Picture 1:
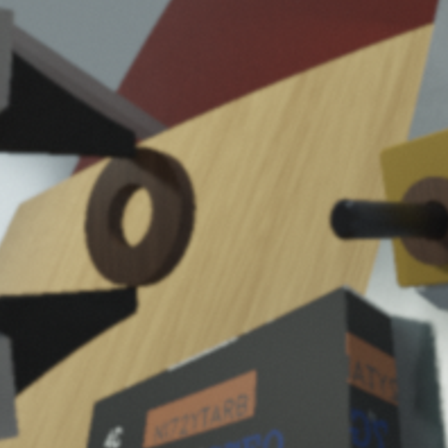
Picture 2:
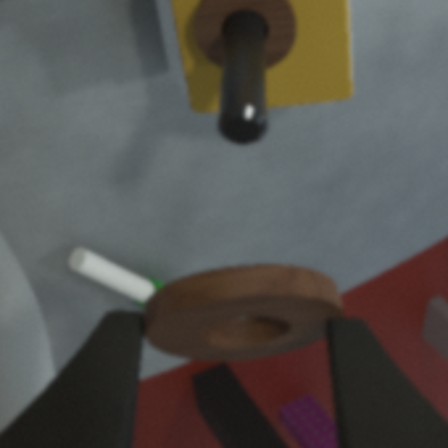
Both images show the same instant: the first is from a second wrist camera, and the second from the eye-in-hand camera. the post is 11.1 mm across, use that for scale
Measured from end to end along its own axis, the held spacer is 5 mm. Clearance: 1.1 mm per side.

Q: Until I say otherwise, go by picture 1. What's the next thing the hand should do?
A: Swing the held spacer's back end 8.2° down in the image and 15.0° away from the camera, pivoting on its leading end. Move the held spacer 7.4 mm toward the camera. Then slide it straight on.
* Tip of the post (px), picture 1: [340, 219]
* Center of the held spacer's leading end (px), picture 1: [144, 218]
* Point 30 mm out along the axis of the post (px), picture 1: [251, 218]
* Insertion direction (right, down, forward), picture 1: [0.74, -0.03, 0.67]
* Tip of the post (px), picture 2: [242, 130]
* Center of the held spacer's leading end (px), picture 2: [241, 303]
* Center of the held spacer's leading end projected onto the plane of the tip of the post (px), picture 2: [243, 103]
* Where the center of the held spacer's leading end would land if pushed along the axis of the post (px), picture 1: [319, 219]
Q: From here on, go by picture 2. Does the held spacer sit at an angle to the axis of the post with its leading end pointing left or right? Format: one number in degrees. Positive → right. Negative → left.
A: -7.6
